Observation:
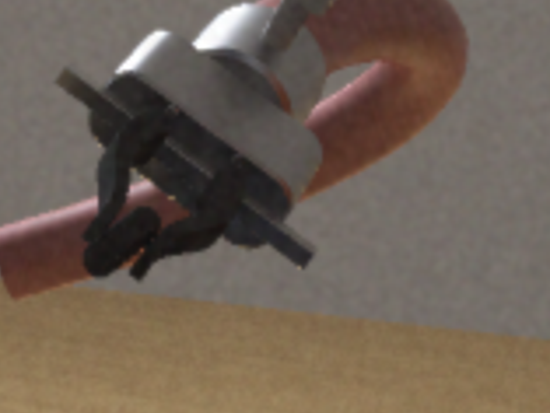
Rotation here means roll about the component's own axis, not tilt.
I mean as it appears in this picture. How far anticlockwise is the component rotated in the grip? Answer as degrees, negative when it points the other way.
-15

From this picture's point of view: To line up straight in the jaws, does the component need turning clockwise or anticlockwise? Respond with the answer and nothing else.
anticlockwise

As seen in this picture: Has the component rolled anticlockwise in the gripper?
no
